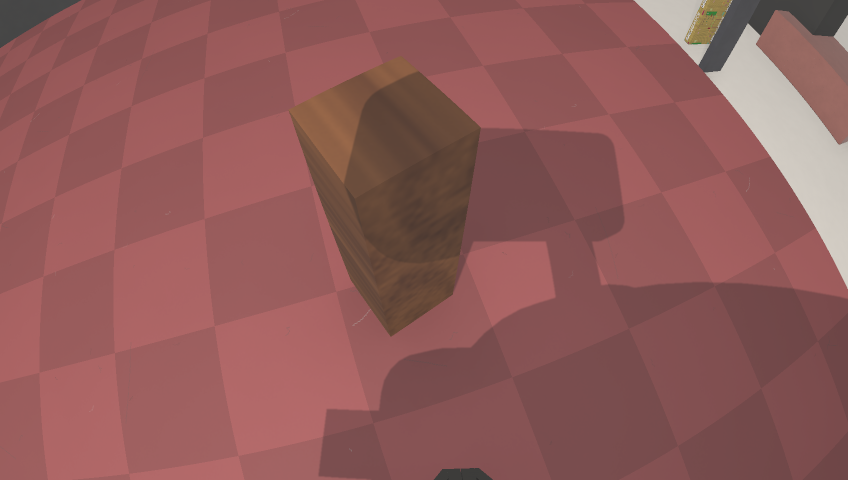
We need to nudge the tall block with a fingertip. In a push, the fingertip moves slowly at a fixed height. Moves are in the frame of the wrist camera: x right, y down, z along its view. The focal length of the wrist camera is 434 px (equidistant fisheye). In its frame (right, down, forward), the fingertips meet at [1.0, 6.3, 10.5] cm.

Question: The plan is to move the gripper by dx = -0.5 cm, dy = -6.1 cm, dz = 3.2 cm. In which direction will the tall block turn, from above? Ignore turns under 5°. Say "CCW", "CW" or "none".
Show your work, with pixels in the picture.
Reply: The push goes from [460, 474] to [437, 247].
In the picture, it goes mostly up.
The center of mass is at [393, 228]. Projected to the push's height, it's at [399, 272].
The push's line passes right of the center of mass.
Pushing up, right of the center of mass, turns it counterclockwise.
Answer: CCW
